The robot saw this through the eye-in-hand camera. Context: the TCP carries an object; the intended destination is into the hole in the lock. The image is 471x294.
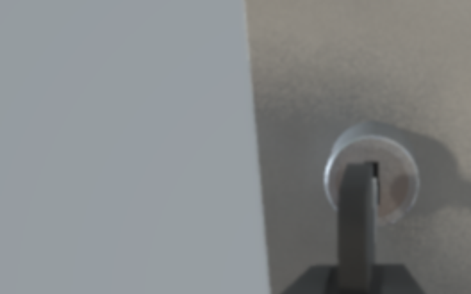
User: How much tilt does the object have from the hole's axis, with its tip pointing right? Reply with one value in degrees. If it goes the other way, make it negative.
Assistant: 1

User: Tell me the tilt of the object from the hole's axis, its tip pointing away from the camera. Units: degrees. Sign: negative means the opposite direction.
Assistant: 3
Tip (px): [371, 194]
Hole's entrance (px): [372, 183]
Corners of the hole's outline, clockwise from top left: [363, 161], [379, 161], [380, 204], [365, 205]
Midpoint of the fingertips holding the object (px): [359, 288]
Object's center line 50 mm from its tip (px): [357, 291]
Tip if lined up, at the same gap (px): [371, 194]
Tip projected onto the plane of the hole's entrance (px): [372, 183]
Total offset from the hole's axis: 0.1 mm
